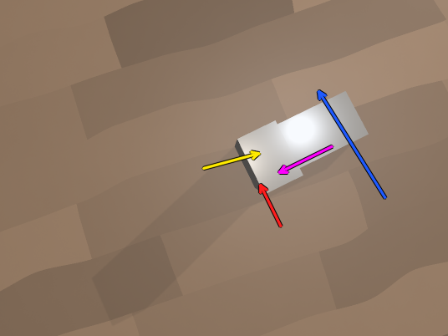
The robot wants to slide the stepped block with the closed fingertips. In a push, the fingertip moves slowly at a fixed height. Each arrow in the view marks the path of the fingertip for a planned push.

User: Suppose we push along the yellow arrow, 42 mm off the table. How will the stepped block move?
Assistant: It slides along with almost no turn.
